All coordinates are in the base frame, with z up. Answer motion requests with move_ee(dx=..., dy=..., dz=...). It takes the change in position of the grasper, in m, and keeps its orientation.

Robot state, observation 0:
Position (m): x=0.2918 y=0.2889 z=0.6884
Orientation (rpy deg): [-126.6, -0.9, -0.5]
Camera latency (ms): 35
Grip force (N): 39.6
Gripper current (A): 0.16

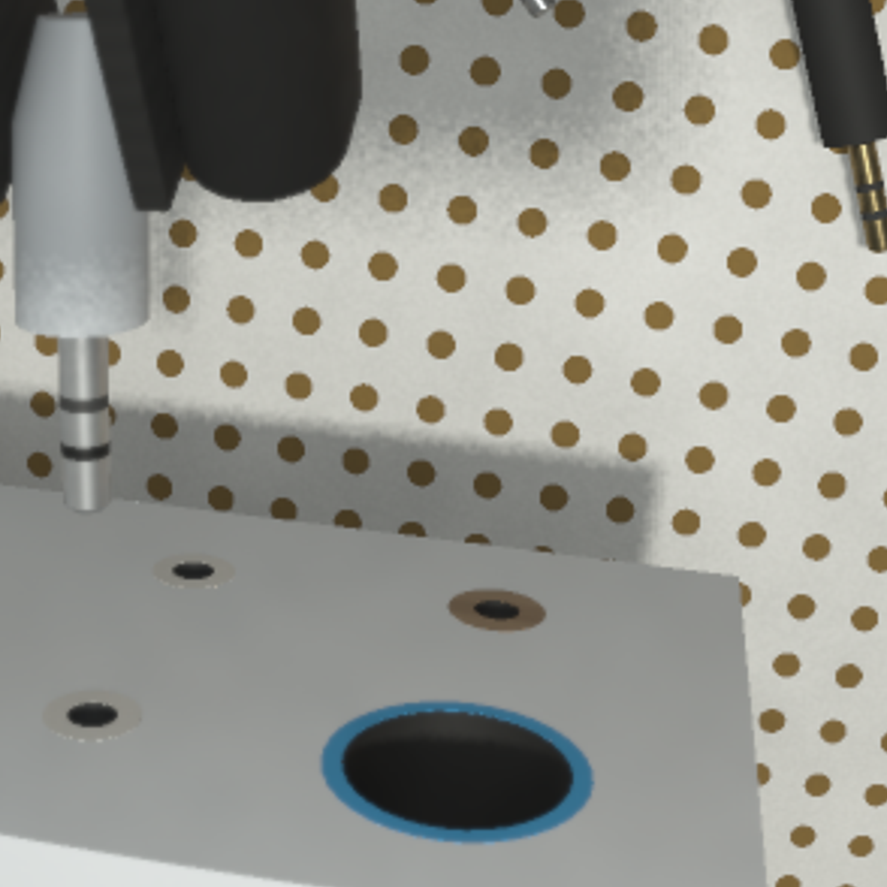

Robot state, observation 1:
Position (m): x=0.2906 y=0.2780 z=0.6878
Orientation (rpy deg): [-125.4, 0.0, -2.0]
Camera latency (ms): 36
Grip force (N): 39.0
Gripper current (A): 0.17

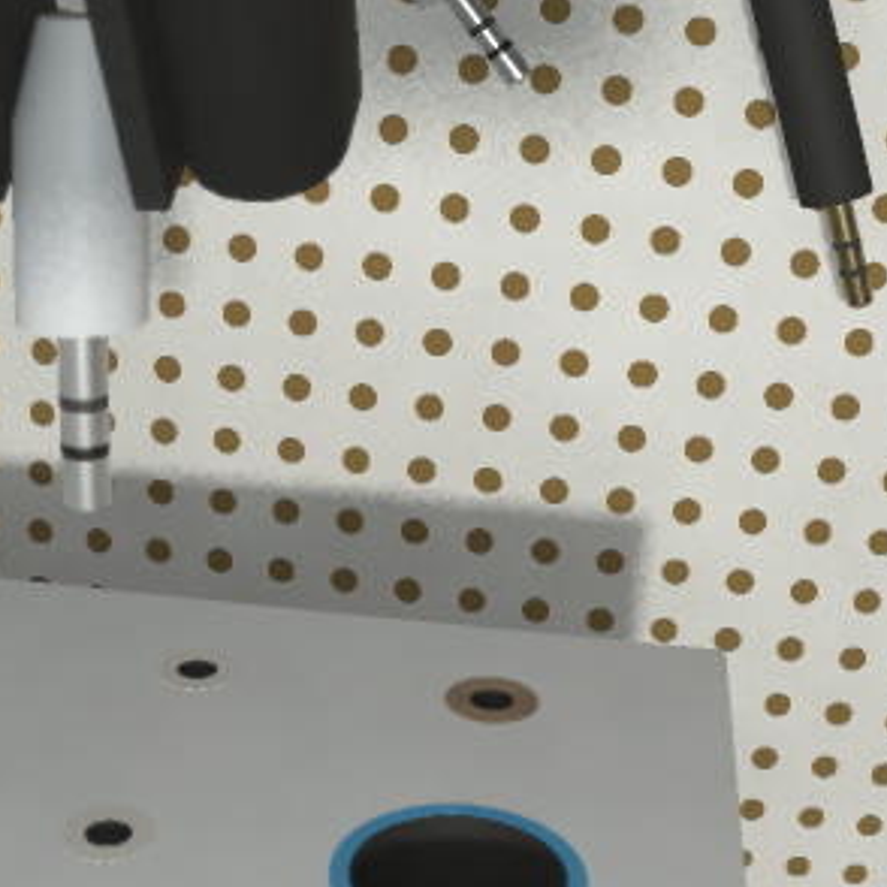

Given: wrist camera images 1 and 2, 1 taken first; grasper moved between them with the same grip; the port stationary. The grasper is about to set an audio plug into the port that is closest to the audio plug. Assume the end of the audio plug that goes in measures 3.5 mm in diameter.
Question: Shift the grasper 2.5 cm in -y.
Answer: move_ee(dx=0.0000, dy=-0.0250, dz=0.0000)
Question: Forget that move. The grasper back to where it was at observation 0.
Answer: move_ee(dx=0.0012, dy=0.0109, dz=0.0006)
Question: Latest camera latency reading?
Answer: 36 ms
